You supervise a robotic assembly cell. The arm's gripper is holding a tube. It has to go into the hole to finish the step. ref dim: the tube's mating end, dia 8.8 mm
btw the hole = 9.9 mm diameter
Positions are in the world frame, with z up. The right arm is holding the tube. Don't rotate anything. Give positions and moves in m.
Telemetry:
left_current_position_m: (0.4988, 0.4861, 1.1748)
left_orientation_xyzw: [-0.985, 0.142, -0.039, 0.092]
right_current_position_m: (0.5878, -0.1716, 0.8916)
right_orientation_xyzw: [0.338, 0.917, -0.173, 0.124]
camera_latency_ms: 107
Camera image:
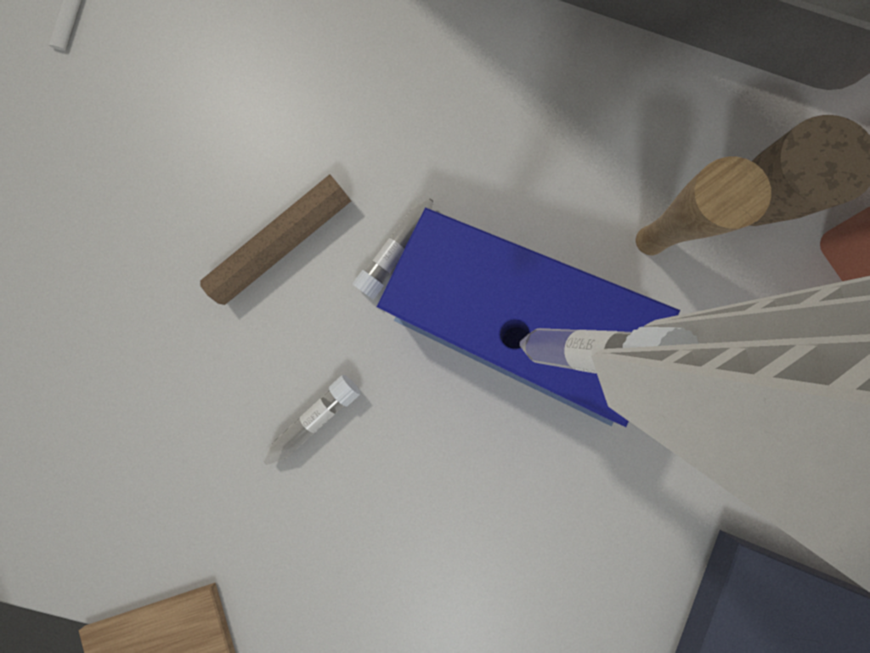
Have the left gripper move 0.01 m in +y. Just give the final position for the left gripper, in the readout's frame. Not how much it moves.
(0.4988, 0.4961, 1.1748)
